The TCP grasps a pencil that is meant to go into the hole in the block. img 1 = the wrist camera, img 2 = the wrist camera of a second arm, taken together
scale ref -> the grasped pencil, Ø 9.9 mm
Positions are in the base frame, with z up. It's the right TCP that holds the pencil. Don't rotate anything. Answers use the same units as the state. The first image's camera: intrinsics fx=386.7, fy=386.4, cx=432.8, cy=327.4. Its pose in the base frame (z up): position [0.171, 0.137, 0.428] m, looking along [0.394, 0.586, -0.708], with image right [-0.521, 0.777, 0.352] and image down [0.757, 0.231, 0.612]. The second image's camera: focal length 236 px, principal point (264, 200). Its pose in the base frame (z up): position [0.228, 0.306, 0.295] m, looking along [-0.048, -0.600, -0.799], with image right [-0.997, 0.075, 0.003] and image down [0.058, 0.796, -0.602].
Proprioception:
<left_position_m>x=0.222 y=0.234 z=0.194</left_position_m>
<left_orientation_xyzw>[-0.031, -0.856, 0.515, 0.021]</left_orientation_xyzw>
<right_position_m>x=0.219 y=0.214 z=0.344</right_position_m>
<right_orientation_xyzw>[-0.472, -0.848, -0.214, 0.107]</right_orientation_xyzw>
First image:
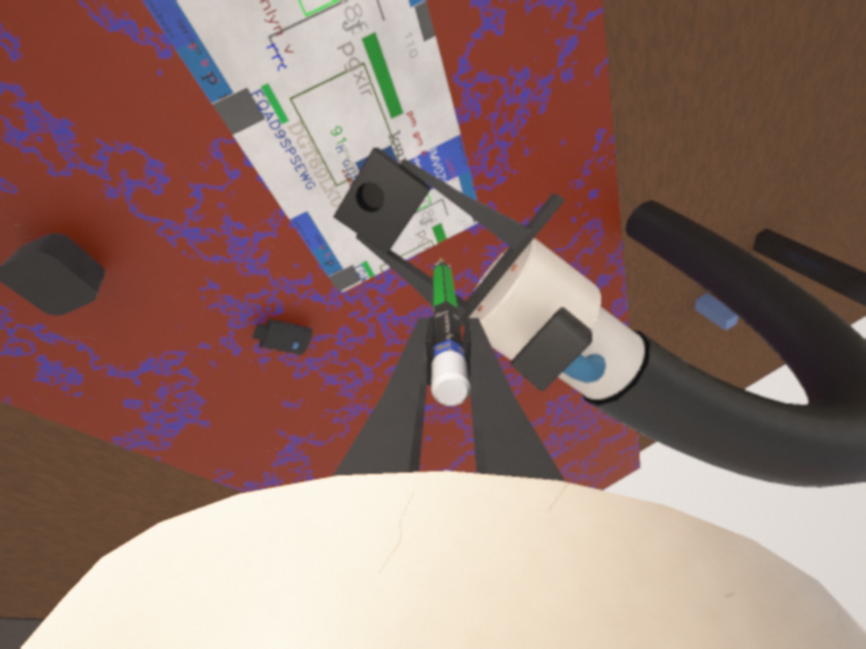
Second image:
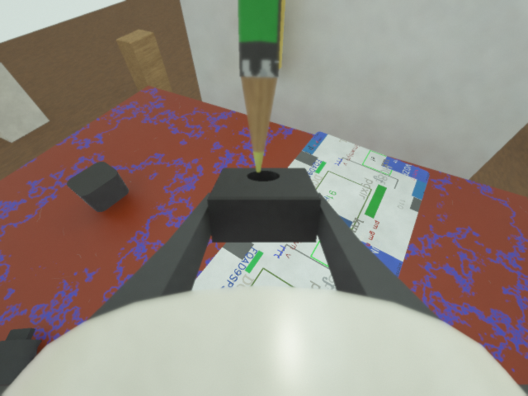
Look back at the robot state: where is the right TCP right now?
x=0.219 y=0.214 z=0.344
